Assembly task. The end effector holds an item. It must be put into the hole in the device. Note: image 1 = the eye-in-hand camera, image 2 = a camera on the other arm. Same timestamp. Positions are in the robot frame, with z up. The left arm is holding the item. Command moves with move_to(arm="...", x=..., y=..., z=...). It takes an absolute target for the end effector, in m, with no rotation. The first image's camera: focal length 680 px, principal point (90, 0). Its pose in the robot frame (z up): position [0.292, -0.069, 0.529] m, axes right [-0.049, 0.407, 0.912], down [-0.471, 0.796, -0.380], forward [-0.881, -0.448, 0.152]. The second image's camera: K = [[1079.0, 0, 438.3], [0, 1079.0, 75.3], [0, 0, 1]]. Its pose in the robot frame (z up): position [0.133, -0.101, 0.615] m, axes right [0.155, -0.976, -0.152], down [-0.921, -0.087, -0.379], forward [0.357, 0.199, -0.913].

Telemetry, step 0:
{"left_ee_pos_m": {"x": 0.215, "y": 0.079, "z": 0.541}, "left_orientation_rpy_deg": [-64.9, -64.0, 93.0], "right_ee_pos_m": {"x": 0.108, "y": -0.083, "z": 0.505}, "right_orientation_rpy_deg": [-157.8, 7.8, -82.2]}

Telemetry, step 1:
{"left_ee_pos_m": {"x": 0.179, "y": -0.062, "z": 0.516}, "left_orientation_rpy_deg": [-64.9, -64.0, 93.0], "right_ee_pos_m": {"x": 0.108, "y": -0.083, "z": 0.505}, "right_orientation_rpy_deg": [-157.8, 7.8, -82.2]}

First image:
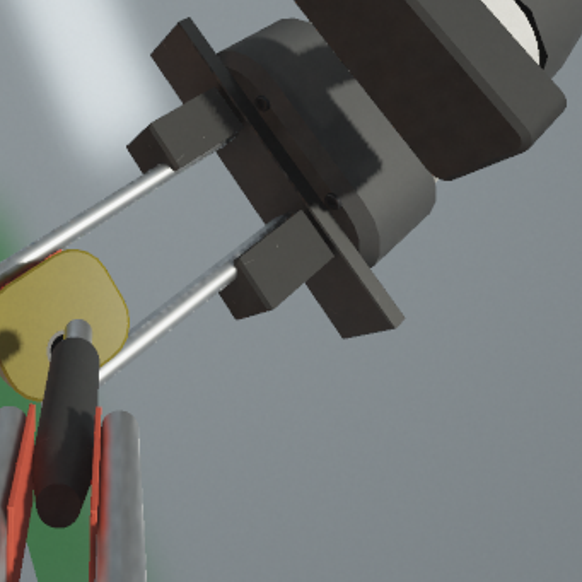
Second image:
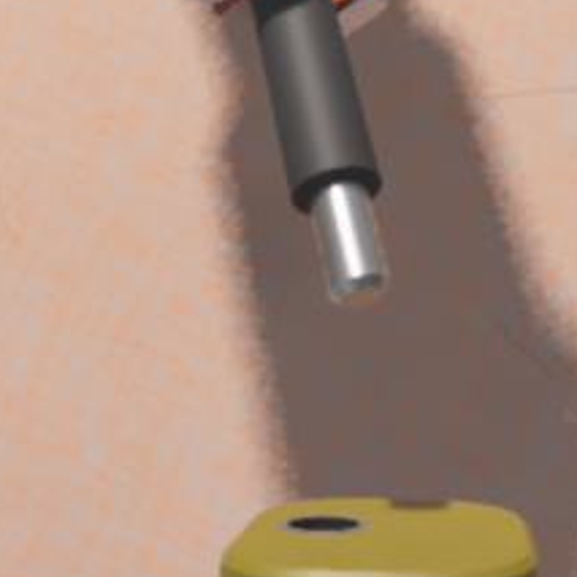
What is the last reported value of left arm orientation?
[-64.9, -64.0, 93.0]

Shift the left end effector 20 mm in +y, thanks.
move_to(arm="left", x=0.179, y=-0.042, z=0.516)

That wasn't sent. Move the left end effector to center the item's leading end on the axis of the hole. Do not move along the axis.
move_to(arm="left", x=0.179, y=-0.059, z=0.515)
